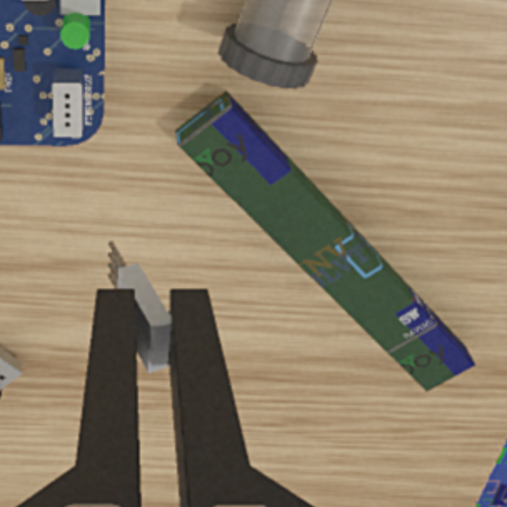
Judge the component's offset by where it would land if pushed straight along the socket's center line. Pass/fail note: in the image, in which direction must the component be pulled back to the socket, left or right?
Left
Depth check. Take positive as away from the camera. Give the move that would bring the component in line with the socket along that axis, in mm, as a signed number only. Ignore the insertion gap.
+5
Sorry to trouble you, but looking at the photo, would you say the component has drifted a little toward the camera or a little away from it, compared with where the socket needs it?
toward
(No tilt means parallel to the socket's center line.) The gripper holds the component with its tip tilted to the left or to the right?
The tip is tilted to the left.
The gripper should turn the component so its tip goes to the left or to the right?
So the tip goes to the right.
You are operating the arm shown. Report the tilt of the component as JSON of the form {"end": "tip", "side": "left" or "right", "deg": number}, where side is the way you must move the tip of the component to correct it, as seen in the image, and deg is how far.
{"end": "tip", "side": "right", "deg": 23}
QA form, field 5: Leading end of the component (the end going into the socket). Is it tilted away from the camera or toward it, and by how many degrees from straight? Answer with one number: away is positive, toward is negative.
-6°
